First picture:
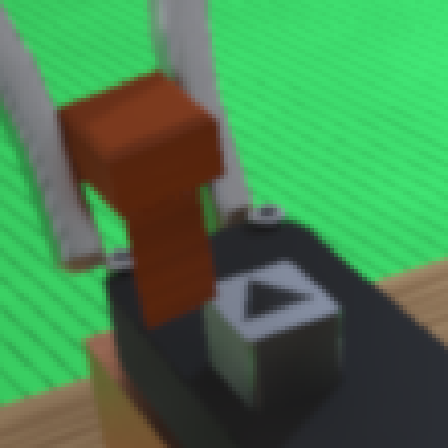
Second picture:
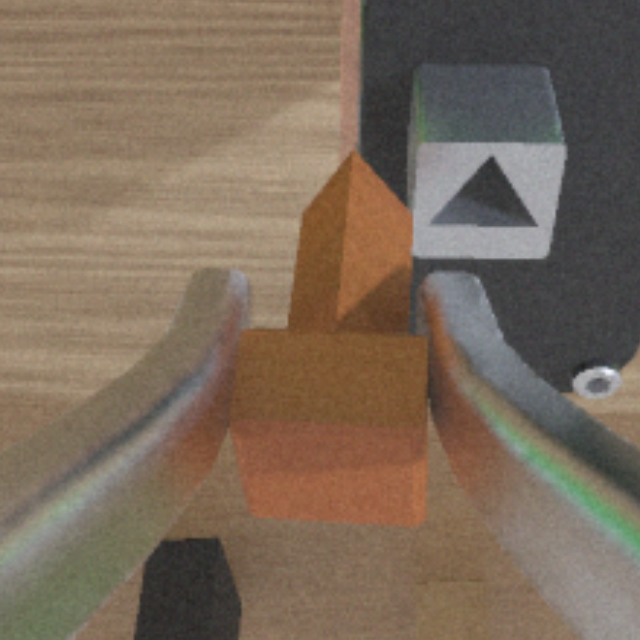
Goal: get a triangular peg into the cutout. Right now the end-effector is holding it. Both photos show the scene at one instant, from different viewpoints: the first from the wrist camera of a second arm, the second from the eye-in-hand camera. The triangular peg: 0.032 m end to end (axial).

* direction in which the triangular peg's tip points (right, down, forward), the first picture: [0.07, 0.69, 0.72]
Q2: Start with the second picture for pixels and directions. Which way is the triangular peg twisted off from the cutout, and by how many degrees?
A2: Counterclockwise, 3°
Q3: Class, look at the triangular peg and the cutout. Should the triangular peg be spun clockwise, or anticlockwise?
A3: clockwise
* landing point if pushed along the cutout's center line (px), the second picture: [356, 176]
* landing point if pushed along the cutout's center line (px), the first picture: [173, 316]
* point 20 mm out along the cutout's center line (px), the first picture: [257, 174]
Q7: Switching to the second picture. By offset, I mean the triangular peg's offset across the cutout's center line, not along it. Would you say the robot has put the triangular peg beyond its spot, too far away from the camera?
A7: No
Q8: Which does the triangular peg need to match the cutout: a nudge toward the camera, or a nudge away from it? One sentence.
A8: It needs a nudge away from the camera.
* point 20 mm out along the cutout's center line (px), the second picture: [505, 355]
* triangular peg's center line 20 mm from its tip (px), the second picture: [341, 360]
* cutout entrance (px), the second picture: [485, 202]
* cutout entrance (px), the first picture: [269, 299]
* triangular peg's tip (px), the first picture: [171, 303]
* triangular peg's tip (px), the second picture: [356, 191]
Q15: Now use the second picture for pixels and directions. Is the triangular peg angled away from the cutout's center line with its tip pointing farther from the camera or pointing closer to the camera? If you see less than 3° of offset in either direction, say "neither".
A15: closer
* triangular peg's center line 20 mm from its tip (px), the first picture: [149, 186]
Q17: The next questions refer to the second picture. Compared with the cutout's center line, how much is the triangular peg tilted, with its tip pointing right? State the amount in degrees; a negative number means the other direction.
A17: 5
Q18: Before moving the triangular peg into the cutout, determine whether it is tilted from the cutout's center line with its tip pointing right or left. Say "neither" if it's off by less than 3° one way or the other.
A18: right
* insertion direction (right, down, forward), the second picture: [0.02, -0.61, 0.79]
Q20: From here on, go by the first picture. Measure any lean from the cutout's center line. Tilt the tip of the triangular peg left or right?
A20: Left
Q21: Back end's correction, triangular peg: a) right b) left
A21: a
